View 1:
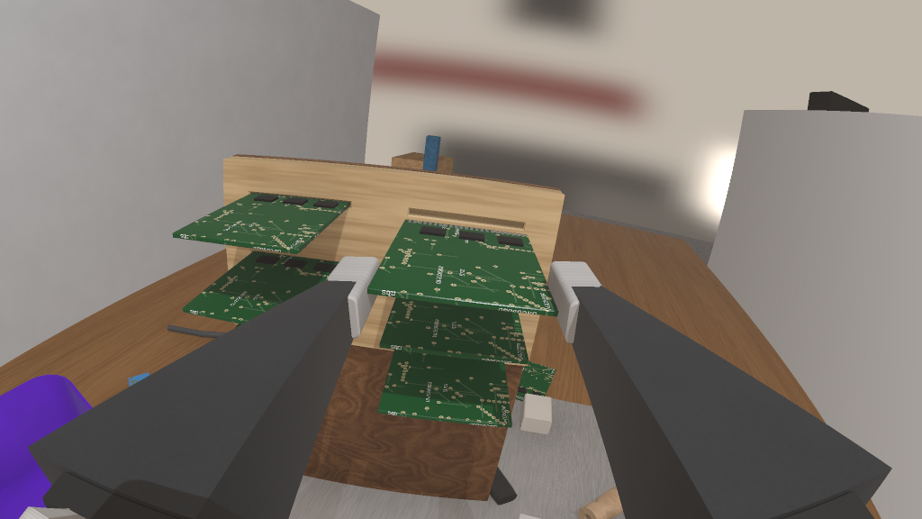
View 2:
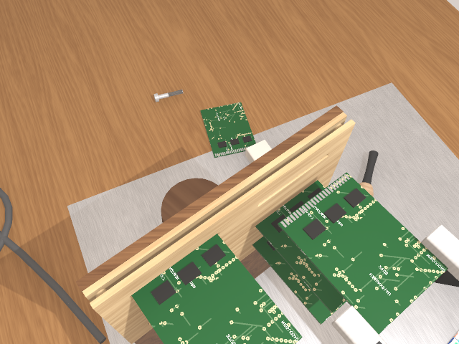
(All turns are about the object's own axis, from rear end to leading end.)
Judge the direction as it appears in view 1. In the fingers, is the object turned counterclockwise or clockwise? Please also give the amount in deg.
6.1° clockwise
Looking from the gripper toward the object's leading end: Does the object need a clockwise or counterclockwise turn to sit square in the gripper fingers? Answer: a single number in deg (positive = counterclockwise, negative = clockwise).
6.1
